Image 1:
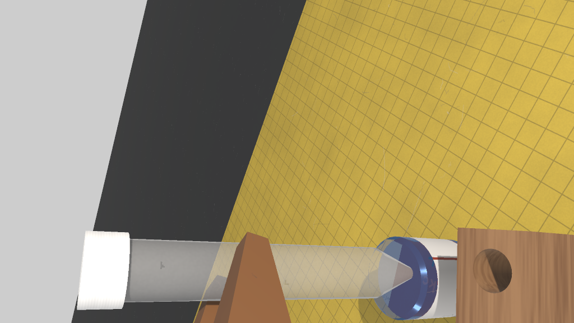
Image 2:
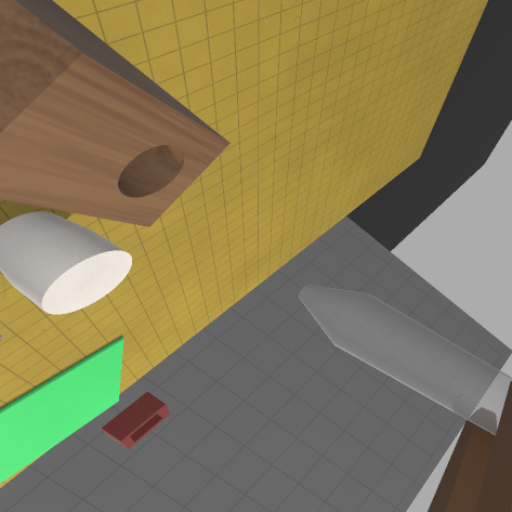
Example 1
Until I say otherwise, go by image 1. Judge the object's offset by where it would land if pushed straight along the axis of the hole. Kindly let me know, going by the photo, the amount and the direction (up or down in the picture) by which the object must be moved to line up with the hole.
Up, 0.9 mm
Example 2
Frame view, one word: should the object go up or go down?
up
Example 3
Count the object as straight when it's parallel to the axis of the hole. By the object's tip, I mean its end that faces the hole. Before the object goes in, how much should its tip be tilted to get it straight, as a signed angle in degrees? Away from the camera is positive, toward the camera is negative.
+7.9°
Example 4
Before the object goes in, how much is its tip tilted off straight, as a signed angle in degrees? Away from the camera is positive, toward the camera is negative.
-7.9°
